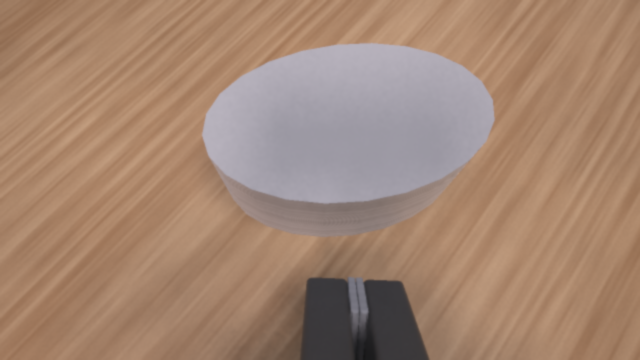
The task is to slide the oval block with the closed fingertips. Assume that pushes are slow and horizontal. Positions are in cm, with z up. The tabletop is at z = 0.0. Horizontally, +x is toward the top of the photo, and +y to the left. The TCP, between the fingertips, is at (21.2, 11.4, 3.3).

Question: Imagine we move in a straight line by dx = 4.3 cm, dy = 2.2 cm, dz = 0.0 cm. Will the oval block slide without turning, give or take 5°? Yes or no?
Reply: No

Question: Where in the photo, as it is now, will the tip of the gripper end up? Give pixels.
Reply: (277, 167)
